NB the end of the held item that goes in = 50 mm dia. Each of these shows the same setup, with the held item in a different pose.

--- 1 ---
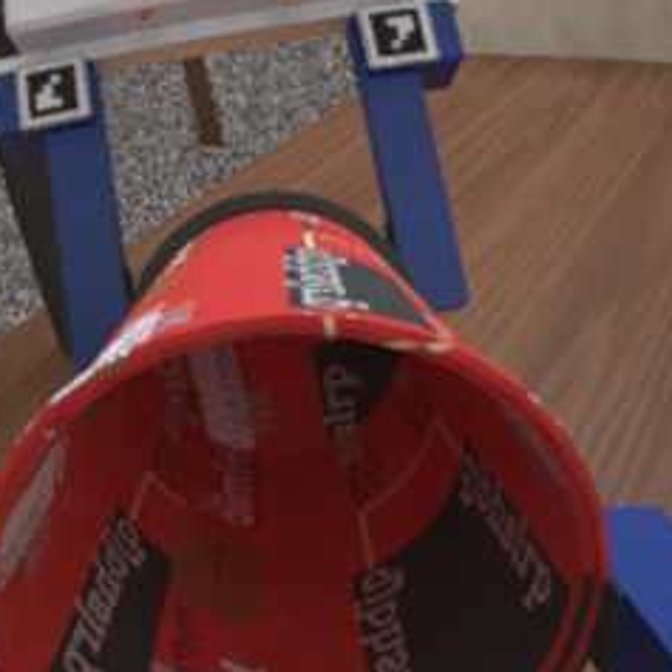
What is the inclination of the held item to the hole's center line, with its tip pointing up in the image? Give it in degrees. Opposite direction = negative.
20
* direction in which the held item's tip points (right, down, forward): [-0.02, -0.37, 0.93]

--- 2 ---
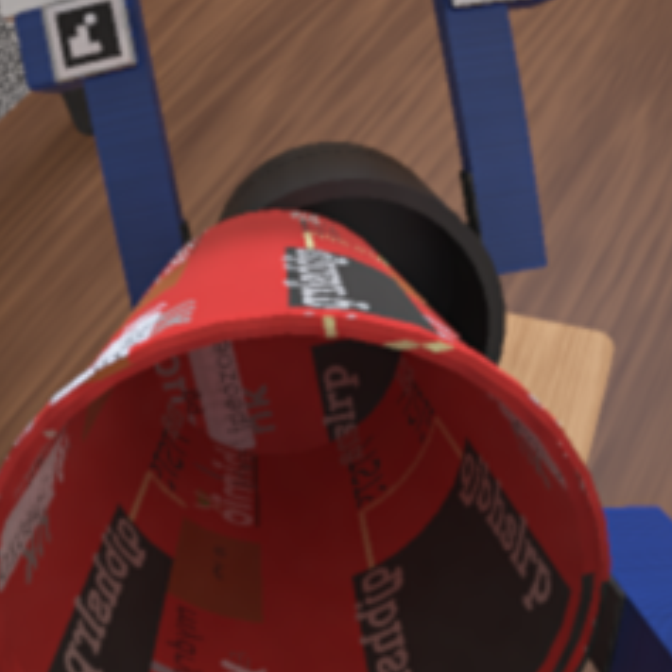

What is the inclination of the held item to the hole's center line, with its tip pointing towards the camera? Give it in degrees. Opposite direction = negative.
0
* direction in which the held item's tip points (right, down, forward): [-0.02, -0.37, 0.93]

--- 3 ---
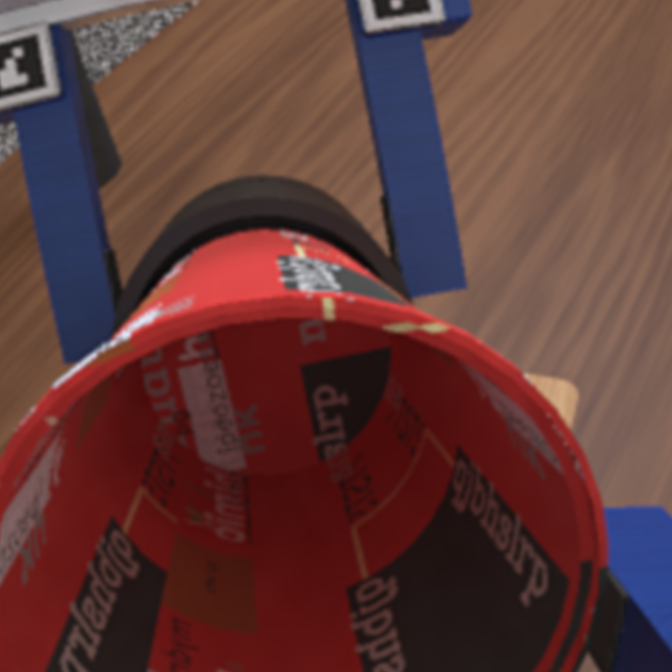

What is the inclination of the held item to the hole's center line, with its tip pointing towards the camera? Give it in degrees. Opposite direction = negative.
2
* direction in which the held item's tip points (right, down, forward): [-0.04, -0.31, 0.95]

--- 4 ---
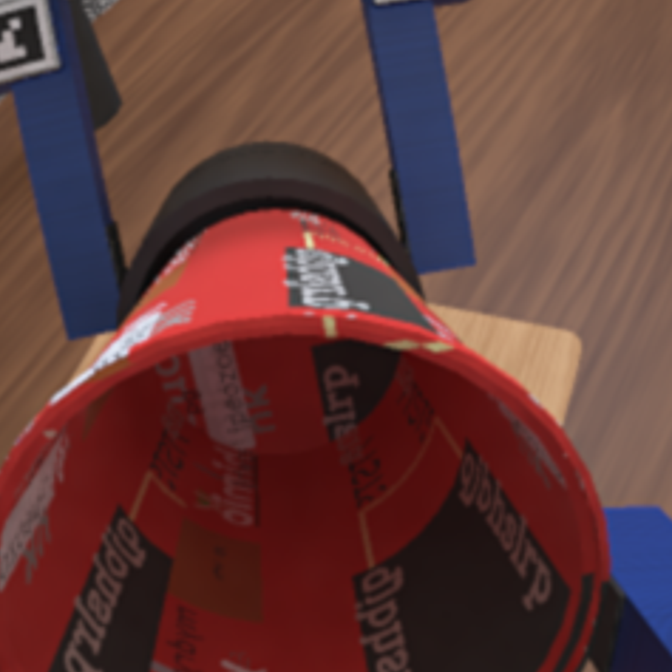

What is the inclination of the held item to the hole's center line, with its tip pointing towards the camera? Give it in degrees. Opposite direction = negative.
0
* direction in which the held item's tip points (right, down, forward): [-0.02, -0.37, 0.93]

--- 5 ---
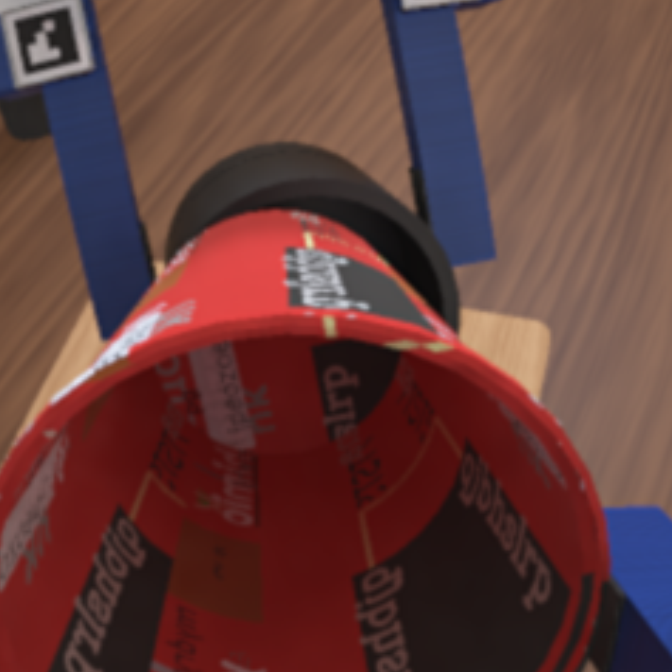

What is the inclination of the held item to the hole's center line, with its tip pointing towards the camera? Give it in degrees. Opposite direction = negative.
-2
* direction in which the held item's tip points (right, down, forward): [-0.02, -0.37, 0.93]

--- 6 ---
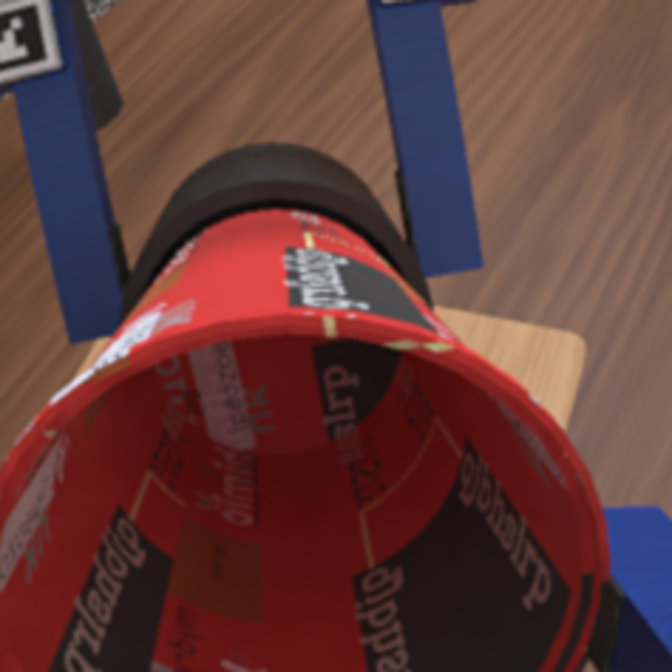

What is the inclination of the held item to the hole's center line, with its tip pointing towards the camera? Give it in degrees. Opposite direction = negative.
0
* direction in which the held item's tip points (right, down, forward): [-0.02, -0.37, 0.93]
